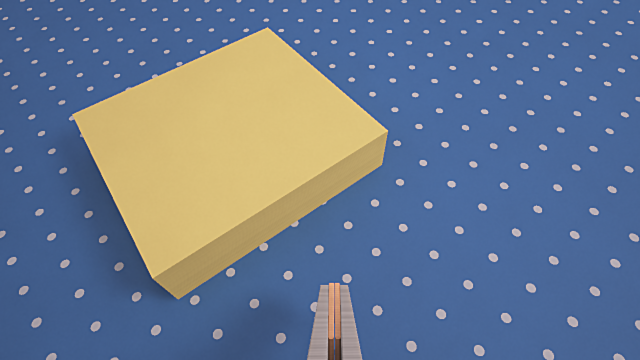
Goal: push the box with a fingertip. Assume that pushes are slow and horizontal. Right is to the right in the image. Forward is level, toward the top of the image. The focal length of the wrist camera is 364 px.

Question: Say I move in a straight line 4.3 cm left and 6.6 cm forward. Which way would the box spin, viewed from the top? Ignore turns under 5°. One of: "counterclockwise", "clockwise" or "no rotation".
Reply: no rotation
